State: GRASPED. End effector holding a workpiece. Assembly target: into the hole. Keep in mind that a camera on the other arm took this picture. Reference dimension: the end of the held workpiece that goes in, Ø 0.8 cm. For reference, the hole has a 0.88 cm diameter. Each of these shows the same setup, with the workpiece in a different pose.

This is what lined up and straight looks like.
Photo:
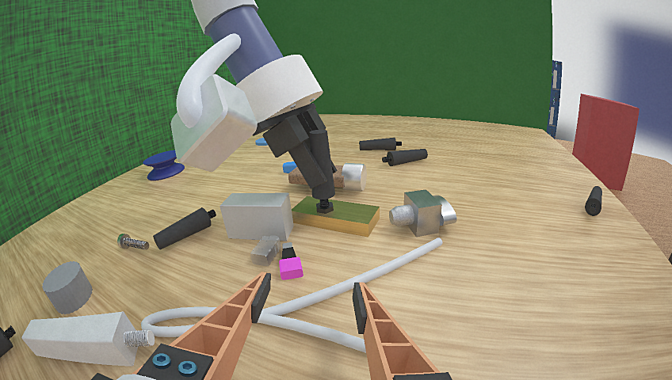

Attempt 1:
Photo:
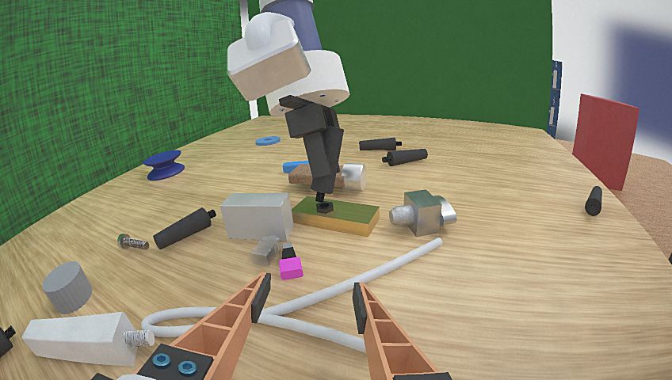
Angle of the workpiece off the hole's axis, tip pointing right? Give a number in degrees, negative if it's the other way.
-17
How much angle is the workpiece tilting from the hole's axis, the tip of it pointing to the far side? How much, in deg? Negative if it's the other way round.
-10
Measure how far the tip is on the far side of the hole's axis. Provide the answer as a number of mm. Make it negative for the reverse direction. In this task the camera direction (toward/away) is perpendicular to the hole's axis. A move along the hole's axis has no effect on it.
2
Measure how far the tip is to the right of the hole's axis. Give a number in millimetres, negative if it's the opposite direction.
-4

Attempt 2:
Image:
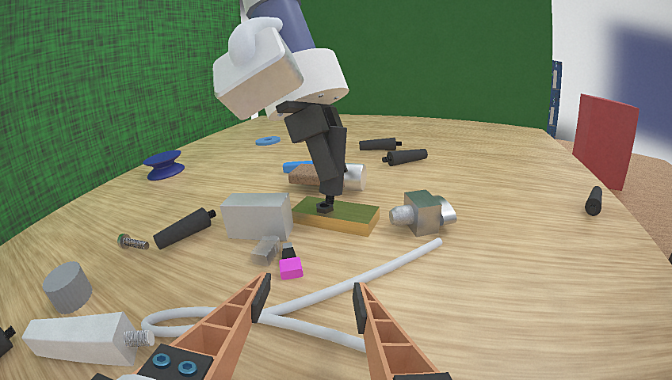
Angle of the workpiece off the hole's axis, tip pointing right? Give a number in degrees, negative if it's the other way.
-11
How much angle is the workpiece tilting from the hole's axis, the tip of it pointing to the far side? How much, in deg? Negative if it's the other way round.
-7
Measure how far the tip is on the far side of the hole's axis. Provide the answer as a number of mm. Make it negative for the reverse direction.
-5
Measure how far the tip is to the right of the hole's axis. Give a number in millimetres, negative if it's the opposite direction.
4

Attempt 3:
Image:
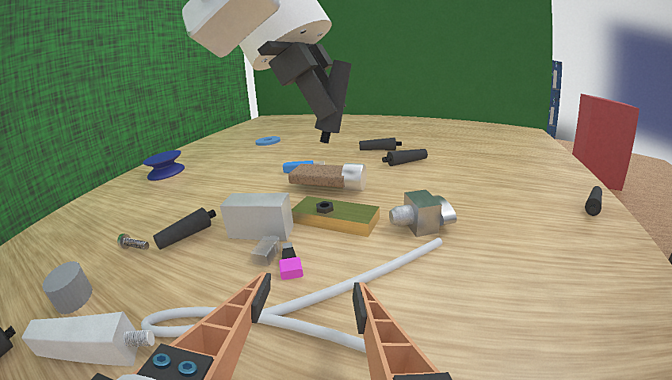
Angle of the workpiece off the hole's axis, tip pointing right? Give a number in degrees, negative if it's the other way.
-17
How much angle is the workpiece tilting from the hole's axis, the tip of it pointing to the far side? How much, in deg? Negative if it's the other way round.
-3
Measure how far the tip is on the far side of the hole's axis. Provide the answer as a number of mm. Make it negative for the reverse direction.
-1
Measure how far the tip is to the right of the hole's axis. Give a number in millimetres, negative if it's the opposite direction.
4

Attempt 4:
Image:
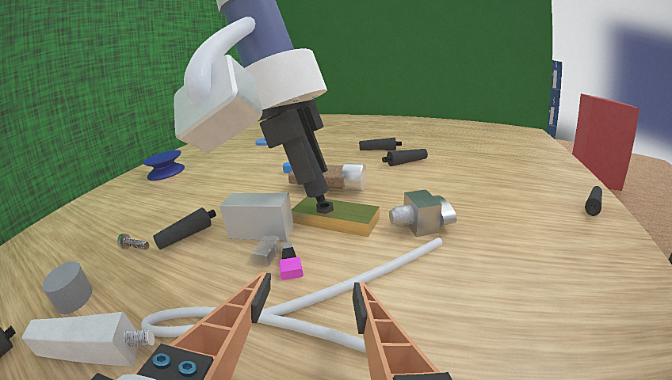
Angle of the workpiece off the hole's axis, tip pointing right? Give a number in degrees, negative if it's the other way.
15
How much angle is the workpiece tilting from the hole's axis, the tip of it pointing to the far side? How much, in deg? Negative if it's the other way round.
-1
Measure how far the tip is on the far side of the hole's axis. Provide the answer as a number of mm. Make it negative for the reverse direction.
1
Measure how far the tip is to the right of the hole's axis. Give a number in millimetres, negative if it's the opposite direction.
-2

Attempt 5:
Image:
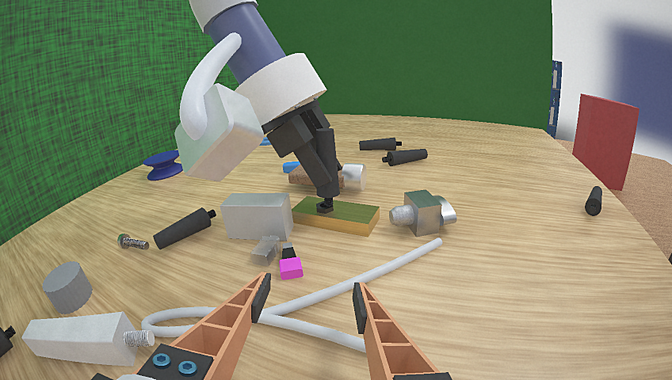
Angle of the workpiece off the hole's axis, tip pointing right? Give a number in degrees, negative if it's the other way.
-1
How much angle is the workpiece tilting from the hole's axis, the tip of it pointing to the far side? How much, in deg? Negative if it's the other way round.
-3
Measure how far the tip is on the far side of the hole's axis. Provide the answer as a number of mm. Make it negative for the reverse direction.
-2
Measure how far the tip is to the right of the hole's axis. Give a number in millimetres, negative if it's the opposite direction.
4

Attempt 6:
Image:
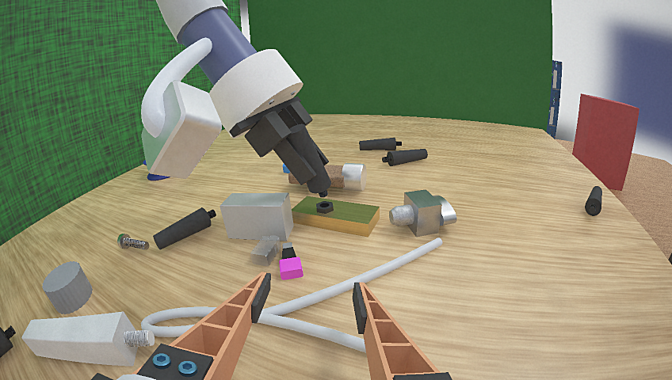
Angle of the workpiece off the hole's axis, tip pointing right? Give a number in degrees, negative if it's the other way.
15
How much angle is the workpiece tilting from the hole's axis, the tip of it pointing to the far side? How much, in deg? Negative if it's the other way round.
11
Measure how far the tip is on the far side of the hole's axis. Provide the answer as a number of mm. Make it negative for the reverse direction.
0
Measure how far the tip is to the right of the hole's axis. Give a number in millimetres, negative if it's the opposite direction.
0

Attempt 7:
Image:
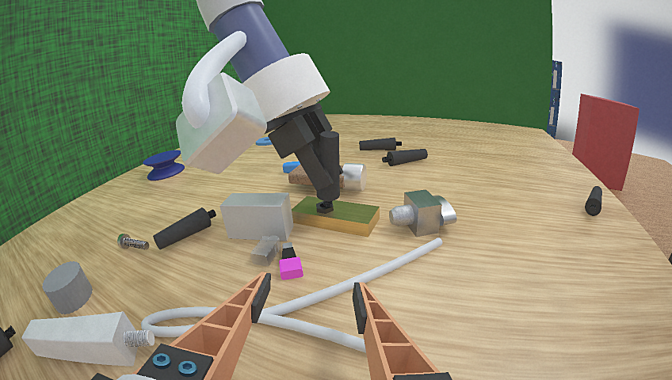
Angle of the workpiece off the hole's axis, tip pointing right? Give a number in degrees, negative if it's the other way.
-5
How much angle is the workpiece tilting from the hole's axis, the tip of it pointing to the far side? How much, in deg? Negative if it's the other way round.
8
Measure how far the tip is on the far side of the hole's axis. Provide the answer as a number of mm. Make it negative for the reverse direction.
-1
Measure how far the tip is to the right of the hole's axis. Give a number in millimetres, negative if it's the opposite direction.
3
